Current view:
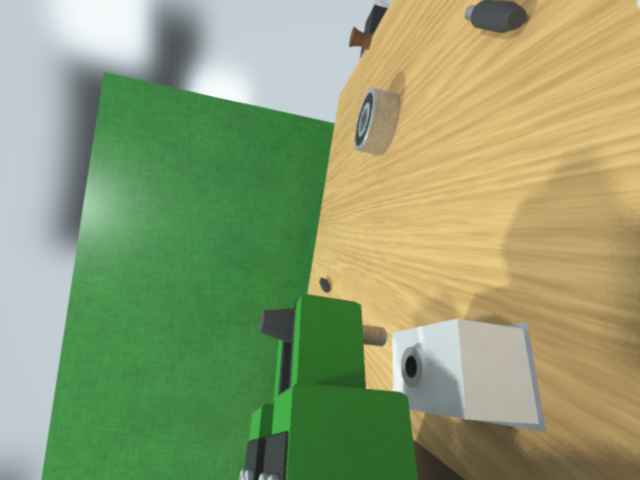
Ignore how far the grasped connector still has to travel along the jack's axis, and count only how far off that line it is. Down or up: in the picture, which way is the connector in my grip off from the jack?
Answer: up
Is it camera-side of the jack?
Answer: No.
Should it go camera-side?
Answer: Yes.
